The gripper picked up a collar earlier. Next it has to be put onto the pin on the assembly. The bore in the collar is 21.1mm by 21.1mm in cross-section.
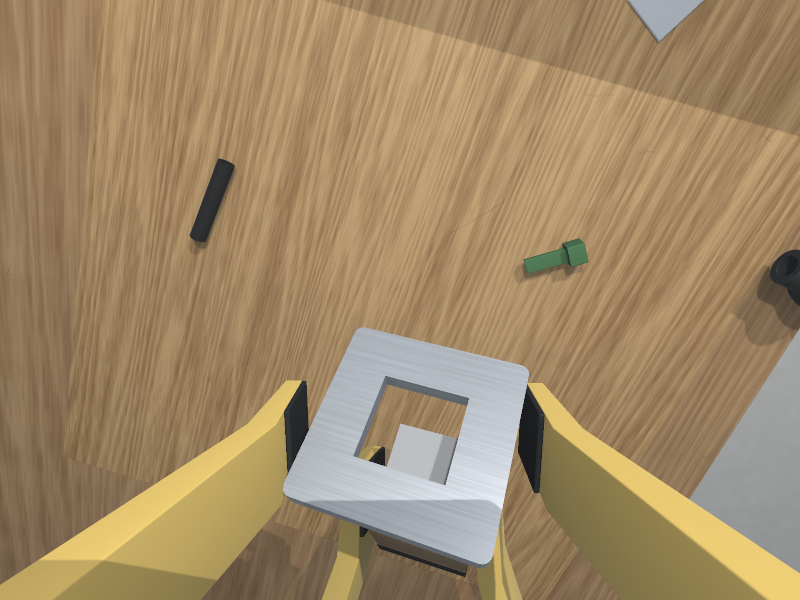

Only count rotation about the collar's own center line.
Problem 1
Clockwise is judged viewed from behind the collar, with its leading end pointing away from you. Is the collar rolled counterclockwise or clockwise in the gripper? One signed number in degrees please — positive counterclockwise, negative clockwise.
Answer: -18
